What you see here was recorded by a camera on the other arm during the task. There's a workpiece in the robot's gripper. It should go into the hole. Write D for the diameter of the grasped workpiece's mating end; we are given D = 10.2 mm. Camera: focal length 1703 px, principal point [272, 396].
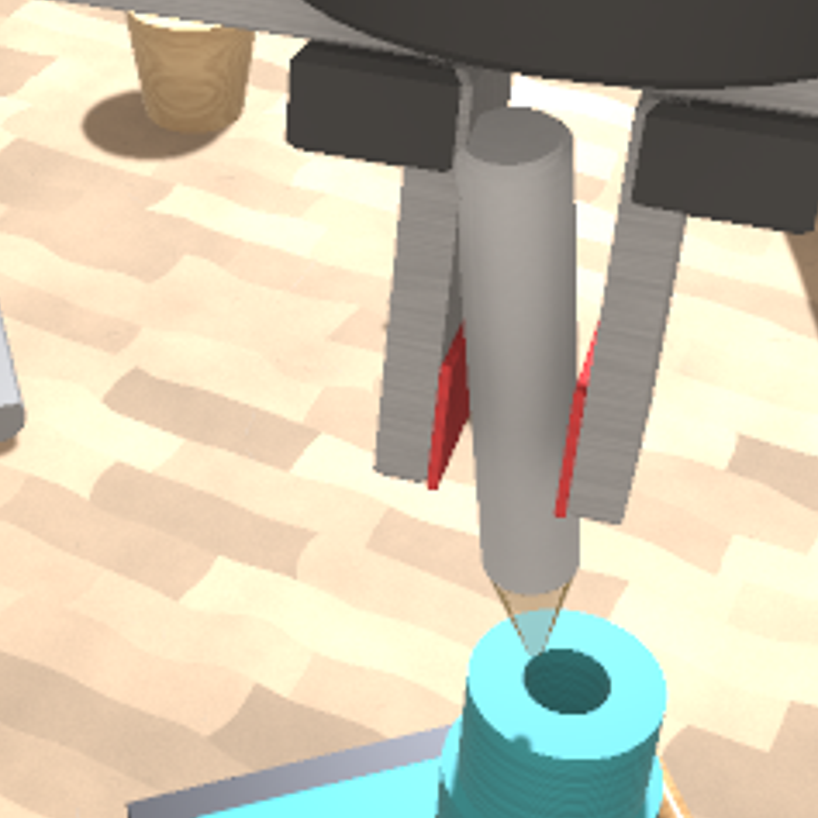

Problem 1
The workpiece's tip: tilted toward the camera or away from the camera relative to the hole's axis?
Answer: Away
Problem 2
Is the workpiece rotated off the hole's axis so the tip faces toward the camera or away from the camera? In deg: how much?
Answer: Away, 6.0°
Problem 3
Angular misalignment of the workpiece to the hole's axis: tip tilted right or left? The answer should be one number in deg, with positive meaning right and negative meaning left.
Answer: +6.6
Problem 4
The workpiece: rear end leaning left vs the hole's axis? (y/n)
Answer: Yes
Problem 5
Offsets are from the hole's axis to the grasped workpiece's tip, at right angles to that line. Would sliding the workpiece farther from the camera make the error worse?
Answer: No
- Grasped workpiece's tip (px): [535, 649]
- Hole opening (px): [566, 681]
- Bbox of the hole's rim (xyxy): [522, 648, 611, 715]
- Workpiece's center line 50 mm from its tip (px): [520, 333]
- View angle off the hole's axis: 42.4°
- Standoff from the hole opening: 7 mm
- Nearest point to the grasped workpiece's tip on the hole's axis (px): [573, 643]
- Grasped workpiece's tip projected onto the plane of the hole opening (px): [529, 687]
